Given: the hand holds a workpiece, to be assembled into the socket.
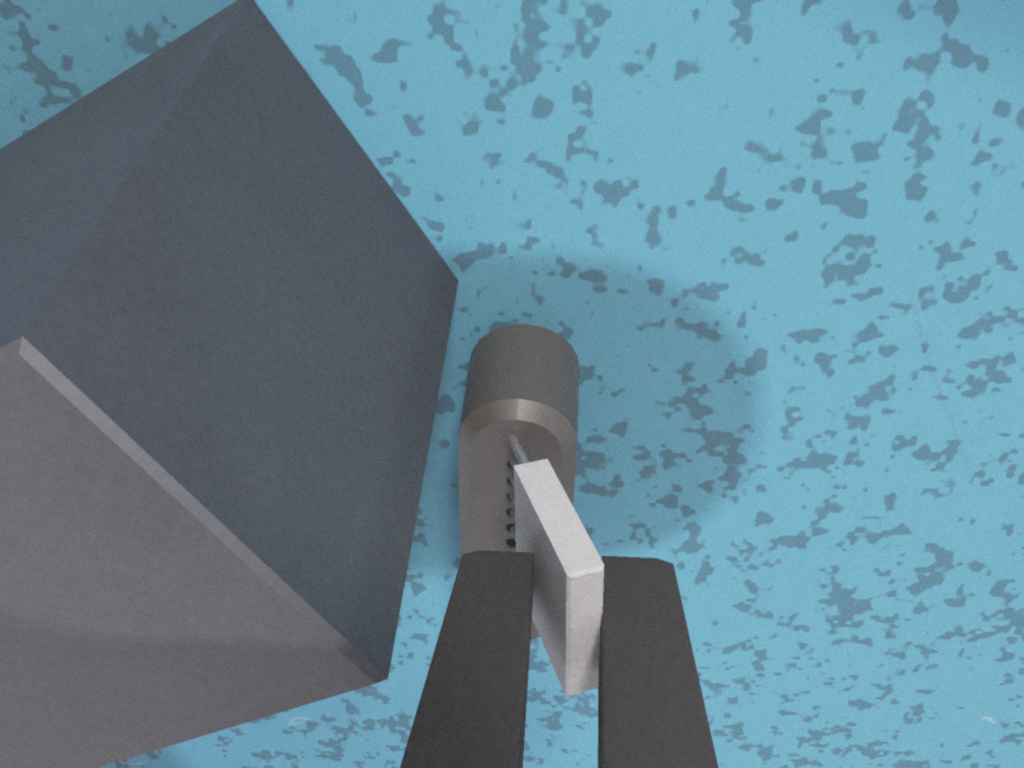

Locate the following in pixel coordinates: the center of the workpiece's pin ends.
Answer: [513, 485]
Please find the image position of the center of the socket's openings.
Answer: [512, 505]
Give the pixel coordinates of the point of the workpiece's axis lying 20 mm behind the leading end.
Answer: [574, 614]
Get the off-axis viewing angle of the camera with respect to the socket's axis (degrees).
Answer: 47.0°
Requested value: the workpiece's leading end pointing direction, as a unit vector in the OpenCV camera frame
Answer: [-0.29, -0.54, 0.79]
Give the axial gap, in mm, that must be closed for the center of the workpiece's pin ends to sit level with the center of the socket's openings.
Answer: 1.0 mm
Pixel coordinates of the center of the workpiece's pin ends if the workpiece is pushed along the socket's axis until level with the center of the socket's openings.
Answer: [513, 478]
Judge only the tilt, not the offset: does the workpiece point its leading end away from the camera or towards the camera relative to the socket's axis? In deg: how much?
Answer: Away, 8.0°
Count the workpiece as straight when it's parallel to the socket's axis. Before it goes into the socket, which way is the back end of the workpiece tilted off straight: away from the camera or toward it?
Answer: The back end is tilted 8.0° toward the camera.
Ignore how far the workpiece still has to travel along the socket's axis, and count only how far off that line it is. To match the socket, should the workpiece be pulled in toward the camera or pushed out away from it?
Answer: Pushed out
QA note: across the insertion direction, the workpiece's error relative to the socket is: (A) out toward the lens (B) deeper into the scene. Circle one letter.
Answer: A
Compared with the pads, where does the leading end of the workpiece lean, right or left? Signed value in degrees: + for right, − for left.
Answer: -20.6
